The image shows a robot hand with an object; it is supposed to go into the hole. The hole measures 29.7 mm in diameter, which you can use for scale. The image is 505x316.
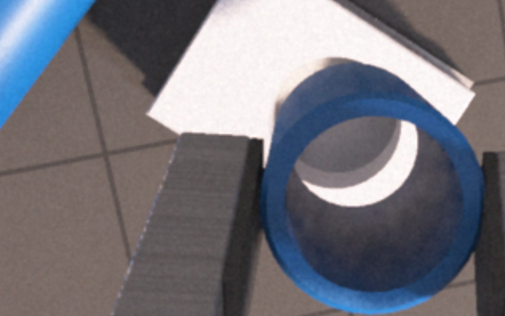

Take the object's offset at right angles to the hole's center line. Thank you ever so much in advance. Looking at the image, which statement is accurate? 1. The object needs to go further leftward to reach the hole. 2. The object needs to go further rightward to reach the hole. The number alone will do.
1

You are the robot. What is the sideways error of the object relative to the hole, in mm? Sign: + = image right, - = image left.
+4.2 mm

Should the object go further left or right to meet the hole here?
left

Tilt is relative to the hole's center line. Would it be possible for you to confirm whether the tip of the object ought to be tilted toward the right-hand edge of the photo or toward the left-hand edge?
It ought to be tilted toward the right-hand edge.

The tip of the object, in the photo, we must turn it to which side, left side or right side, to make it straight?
right

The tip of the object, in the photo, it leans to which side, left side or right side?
left

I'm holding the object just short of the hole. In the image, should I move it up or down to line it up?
down

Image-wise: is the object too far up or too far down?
Too far up
